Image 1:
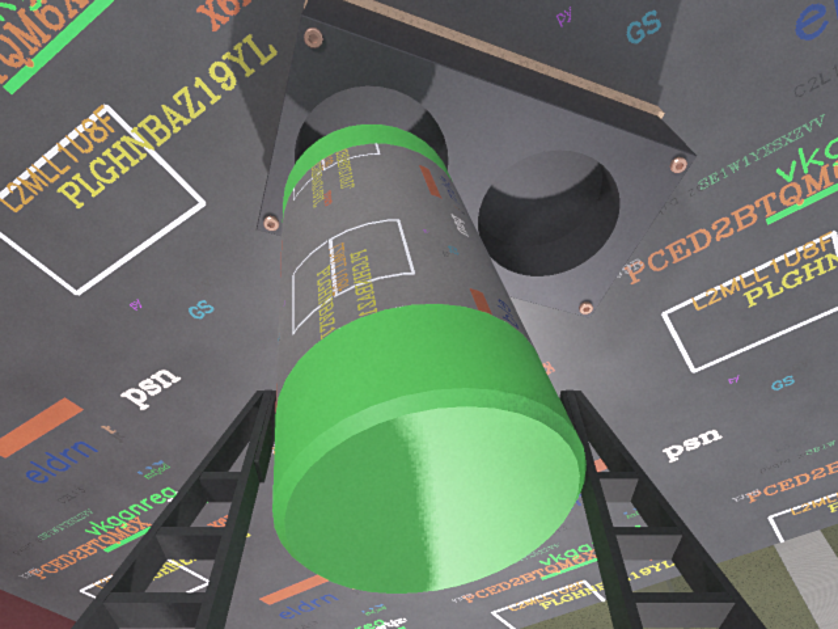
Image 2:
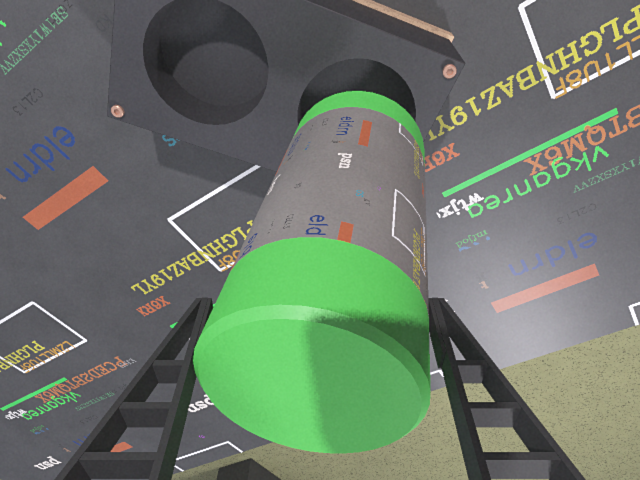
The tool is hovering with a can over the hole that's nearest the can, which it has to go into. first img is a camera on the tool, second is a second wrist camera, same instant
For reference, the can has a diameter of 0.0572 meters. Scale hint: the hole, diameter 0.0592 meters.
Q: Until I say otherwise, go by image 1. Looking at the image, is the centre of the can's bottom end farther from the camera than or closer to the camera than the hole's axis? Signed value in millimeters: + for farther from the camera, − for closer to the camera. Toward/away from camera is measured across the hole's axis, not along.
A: -0.9

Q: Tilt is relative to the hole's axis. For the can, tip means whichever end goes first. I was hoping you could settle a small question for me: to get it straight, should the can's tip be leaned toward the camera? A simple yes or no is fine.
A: Yes

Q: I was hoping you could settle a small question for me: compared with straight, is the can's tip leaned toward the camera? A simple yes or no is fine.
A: No

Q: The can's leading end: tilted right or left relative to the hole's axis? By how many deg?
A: Left, 7 deg

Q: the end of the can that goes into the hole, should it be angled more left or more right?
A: right
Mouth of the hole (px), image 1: (372, 164)
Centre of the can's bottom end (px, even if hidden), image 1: (369, 205)
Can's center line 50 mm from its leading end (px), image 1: (387, 288)
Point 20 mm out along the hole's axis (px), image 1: (371, 187)
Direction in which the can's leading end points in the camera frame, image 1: [-0.16, -0.59, 0.79]
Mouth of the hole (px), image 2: (356, 119)
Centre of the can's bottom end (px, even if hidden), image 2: (357, 153)
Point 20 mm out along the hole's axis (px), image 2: (356, 136)
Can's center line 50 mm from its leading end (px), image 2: (344, 218)
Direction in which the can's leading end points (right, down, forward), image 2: [0.16, -0.62, 0.77]
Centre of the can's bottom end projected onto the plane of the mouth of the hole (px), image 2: (356, 121)
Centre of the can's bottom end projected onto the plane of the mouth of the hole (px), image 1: (371, 161)
